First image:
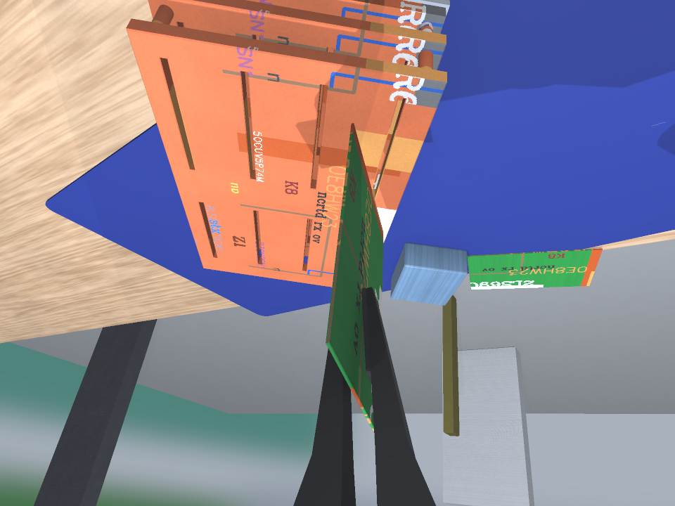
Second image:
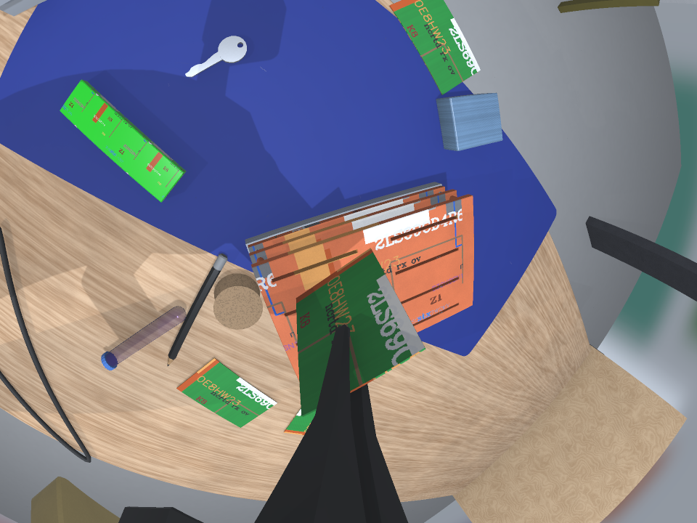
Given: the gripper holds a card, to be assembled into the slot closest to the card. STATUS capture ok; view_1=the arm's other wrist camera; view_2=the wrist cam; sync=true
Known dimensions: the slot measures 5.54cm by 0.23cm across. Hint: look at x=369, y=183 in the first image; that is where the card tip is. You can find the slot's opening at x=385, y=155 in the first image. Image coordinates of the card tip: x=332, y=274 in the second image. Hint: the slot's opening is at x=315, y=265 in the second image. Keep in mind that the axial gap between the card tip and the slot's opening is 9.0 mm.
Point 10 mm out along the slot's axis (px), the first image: x=383, y=175
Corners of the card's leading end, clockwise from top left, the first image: x=352, y=126, x=354, y=126, x=383, y=229, x=381, y=230
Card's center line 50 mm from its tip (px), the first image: x=363, y=286
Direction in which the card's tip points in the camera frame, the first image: [0.08, -0.74, 0.66]
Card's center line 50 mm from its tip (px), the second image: x=345, y=326
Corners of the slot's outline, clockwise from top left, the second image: x=271, y=279, x=357, y=249, x=357, y=252, x=272, y=282
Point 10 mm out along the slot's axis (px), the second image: x=320, y=272
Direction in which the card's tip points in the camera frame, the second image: [-0.16, -0.44, 0.88]
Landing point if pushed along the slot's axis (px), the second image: x=328, y=268
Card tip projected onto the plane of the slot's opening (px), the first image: x=370, y=165
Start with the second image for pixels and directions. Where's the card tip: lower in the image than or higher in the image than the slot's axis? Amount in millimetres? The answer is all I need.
Lower, 2.8 mm
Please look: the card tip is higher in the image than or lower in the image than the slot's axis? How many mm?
Lower, 2.8 mm
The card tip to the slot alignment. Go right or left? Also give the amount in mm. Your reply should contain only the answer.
Left, 7.7 mm
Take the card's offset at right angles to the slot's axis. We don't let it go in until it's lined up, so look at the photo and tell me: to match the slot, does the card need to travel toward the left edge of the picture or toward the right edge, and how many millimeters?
Toward the left edge, 7.7 mm
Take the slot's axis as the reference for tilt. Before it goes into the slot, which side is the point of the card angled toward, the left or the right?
It's angled toward the right.
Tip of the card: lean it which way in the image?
Left
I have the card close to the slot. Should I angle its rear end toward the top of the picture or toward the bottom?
Top
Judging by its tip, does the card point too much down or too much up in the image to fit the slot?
up
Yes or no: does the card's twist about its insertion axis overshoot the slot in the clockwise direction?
No
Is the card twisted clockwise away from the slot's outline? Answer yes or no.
No
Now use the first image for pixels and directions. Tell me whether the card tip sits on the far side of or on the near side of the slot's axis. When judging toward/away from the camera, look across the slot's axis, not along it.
Far side
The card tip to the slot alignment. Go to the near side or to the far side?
Near side
